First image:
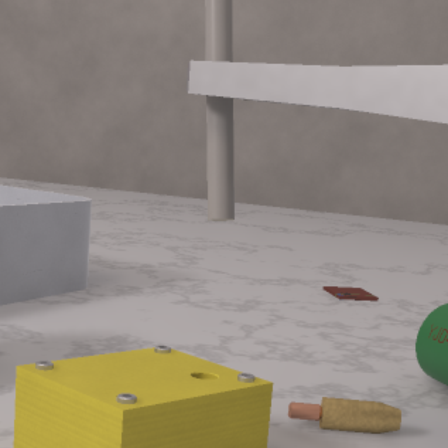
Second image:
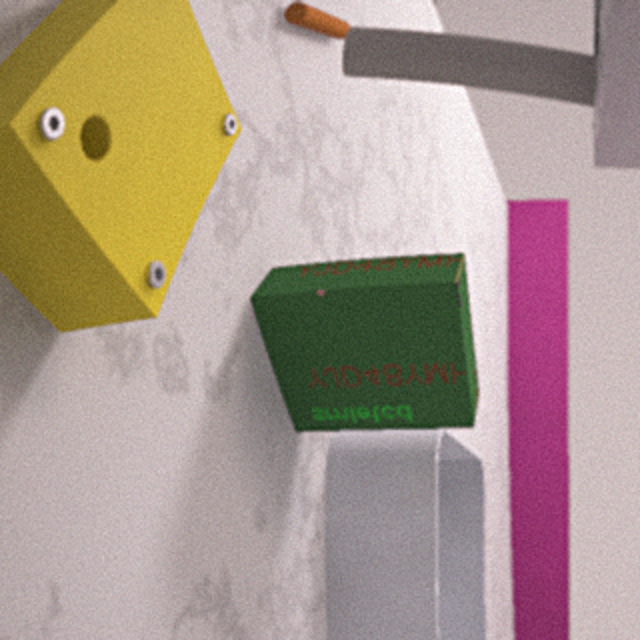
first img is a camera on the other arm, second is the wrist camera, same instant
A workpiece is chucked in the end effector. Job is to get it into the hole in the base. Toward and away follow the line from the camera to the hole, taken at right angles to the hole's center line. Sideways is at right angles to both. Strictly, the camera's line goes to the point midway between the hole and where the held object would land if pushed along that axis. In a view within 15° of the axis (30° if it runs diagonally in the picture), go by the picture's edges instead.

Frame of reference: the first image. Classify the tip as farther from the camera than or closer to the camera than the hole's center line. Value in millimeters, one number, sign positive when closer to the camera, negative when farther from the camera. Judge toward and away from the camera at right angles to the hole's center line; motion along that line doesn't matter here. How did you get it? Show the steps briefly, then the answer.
The first image: tip at [221, 219], hole at [204, 375]
The second image: tip at [349, 51], hole at [96, 138]
Let g be the gap along the axis, d the offset away from the first image's camera, and s the offset to the right in the first image
s ≈ 1.1 mm
In the first image it looks 42.0 mm out along the axis: 0.97 g + 0.26 d = 42.0
In the second image it looks -3.8 mm across the axis (down is positive): 0.97 d - 0.25 s = -3.8
Solving: g = 44.3 mm, d = -3.6 mm
=> 3.6

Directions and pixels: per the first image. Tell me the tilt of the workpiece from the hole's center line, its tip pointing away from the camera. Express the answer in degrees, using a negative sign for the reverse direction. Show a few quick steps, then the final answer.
If it were straight, the workpiece would be seen about 84° from end-on
It's seen about 94° from end-on
Its rear end leans 94 - 84 = 10° farther from the camera, so its tip points closer to the camera
=> -10

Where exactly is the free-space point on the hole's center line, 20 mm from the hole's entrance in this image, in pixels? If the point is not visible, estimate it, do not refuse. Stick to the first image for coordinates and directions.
[210, 306]

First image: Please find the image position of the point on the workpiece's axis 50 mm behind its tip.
[219, 30]

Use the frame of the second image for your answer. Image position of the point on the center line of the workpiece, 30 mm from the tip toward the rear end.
[574, 77]

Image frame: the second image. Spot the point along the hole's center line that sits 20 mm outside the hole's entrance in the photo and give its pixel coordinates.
[196, 108]

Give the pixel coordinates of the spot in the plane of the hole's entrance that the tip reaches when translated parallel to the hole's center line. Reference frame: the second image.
[92, 115]

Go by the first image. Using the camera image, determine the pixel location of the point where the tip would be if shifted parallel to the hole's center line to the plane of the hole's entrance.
[208, 379]

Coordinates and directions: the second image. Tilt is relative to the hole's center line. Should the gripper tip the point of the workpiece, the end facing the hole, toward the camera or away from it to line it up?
Away from it

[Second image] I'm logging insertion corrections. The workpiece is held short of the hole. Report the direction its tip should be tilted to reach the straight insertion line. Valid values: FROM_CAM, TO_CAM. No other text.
FROM_CAM
